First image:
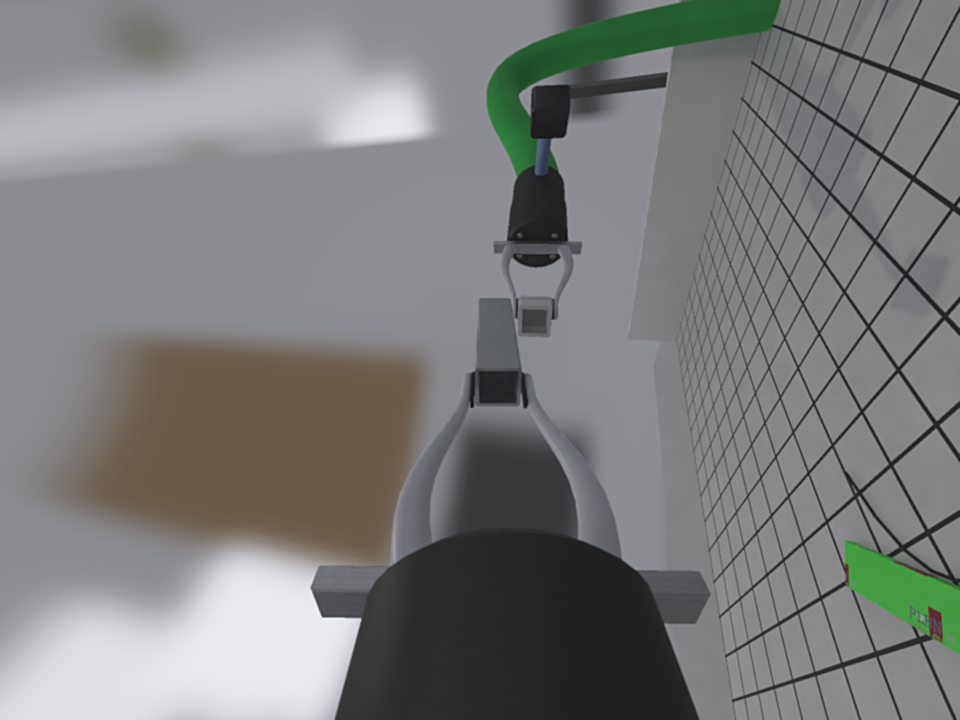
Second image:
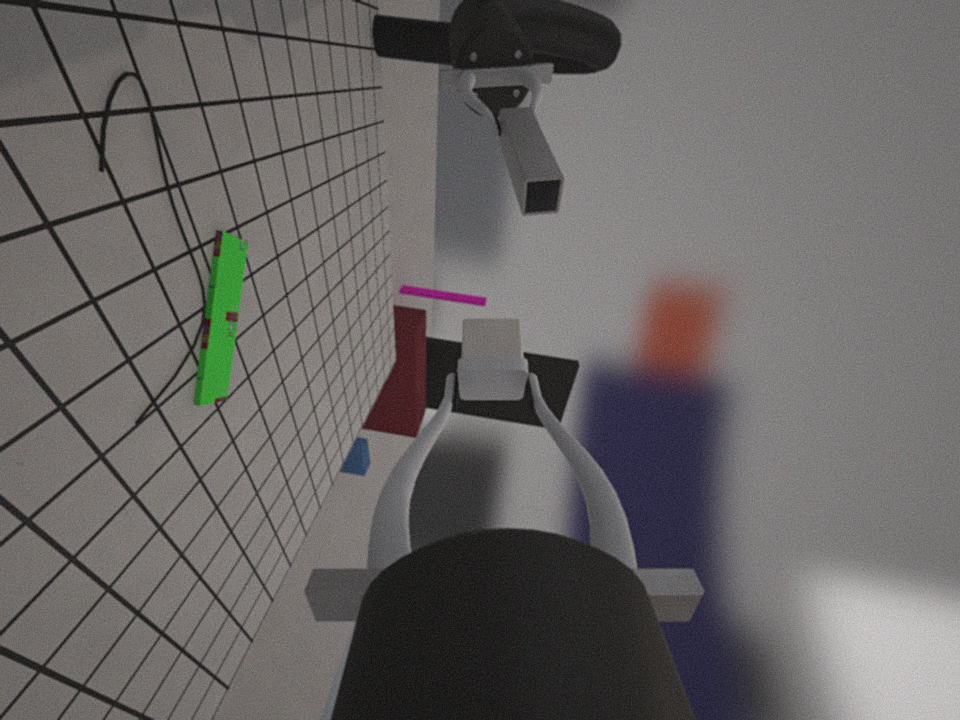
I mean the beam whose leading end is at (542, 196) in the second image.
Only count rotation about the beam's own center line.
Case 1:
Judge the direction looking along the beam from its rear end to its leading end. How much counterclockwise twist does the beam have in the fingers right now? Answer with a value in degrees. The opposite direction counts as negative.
0
